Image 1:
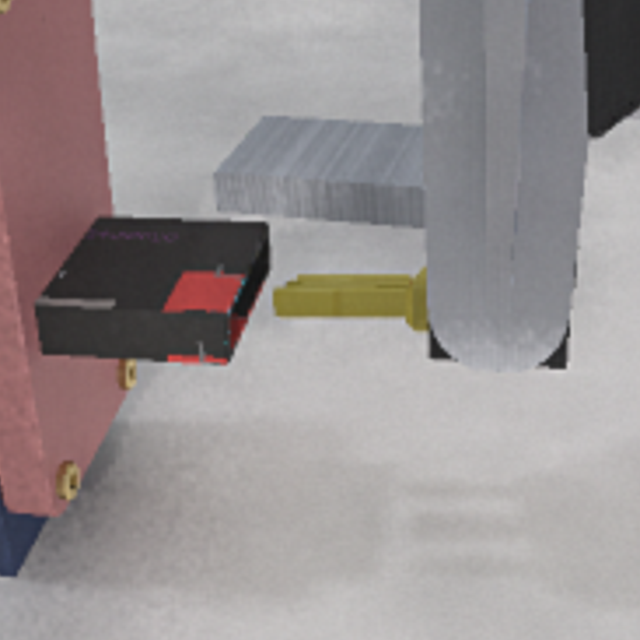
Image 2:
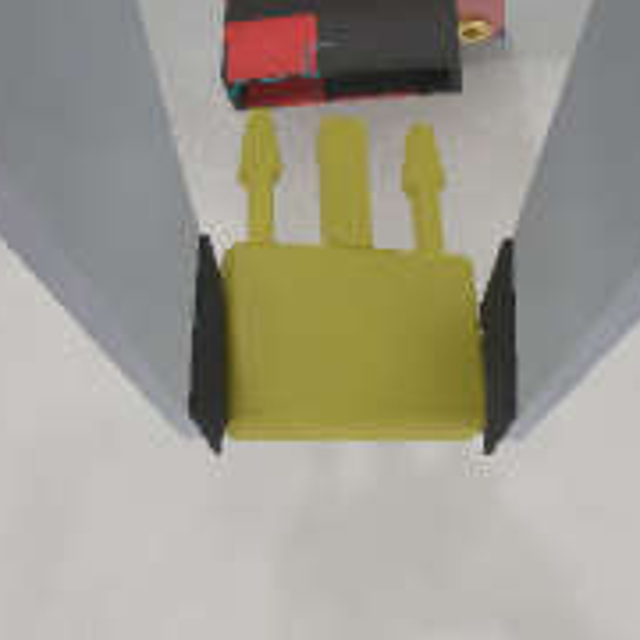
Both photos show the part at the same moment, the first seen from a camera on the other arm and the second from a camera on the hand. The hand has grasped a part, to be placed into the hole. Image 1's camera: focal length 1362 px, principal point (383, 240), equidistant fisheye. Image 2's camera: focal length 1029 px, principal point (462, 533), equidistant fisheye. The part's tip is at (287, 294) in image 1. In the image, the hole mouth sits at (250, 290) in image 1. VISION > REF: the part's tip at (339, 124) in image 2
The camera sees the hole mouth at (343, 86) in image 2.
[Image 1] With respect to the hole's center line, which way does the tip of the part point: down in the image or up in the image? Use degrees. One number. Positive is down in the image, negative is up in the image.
2

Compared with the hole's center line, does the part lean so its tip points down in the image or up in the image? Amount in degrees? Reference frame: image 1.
2 degrees down

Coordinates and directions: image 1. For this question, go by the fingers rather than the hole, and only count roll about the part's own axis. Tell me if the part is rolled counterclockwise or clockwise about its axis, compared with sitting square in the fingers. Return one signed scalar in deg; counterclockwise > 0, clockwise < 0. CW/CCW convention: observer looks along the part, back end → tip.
-15

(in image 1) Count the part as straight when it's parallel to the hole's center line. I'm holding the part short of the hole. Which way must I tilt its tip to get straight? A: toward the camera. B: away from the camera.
B

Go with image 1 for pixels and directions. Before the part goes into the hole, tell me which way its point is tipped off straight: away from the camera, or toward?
Toward

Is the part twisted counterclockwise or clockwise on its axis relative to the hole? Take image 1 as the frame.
clockwise

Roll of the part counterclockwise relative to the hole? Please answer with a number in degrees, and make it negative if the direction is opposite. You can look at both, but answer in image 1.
-22
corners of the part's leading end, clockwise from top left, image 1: (273, 287), (299, 273), (299, 300), (273, 317)
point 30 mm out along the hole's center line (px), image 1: (451, 298)
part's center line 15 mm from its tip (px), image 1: (387, 295)
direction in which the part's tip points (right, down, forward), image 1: [-1.00, -0.01, 0.09]
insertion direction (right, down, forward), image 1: [-0.99, -0.04, 0.13]
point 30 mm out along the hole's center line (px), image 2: (345, 300)
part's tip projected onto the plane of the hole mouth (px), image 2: (339, 87)
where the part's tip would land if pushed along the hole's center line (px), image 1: (249, 292)
